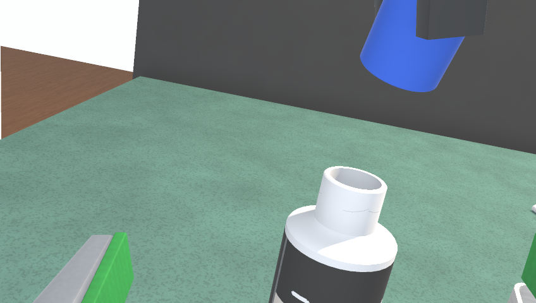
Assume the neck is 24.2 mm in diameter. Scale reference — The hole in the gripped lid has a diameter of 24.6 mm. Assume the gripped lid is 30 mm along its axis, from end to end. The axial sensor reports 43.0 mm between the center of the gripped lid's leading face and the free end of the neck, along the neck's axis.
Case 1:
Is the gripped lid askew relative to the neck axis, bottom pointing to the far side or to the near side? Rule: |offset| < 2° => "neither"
Far side
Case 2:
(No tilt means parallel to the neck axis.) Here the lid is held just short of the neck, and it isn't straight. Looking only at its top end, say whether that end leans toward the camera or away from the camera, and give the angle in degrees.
Toward the camera, 17°
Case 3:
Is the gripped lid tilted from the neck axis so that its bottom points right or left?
Left
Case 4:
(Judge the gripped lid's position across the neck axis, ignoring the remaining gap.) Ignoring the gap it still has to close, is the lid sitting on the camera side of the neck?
Yes
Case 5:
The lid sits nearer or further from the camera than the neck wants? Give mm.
Nearer, 2.5 mm.
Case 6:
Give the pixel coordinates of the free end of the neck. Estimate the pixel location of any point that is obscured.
x=355, y=178
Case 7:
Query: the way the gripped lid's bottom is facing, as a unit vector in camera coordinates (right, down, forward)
[-0.25, 0.75, 0.61]
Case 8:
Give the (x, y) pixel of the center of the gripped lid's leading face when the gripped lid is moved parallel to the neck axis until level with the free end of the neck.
x=367, y=183
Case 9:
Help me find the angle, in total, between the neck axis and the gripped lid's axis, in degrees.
20
